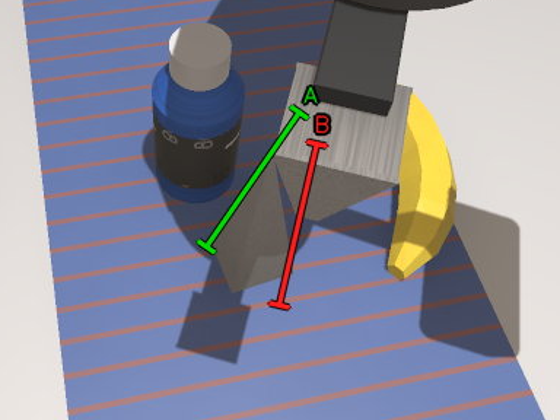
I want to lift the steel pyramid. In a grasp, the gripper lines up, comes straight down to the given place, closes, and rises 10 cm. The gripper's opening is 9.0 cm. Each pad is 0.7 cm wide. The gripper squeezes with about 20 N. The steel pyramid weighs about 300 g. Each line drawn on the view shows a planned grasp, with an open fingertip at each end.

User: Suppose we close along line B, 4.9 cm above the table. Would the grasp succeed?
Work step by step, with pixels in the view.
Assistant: Open fingertips: (279, 305) and (316, 143)
Way in: clear.
Between the pads: nothing. They close 0.4 cm to the side of it.
Answer: No
